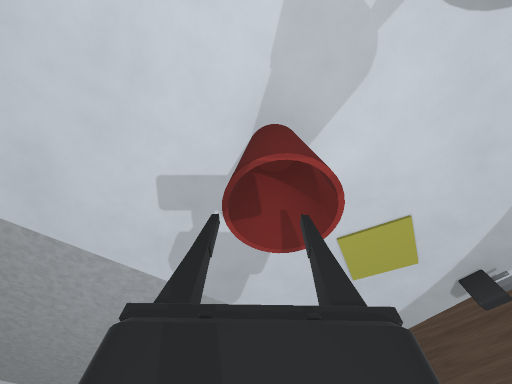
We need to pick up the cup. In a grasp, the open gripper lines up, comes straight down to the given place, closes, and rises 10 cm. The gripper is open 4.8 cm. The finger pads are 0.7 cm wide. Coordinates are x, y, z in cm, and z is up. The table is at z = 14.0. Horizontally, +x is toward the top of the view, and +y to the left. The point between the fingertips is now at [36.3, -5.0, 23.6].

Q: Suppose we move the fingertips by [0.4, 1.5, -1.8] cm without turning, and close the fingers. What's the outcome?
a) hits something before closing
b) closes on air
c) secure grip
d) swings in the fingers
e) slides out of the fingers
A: c

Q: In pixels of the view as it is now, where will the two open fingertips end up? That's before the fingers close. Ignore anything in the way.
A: [200, 196] and [273, 196]

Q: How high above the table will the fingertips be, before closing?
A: 7.8 cm

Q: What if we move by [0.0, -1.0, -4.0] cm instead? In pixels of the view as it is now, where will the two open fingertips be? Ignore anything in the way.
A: [241, 184] and [305, 185]

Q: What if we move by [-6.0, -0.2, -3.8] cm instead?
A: [235, 244] and [289, 245]
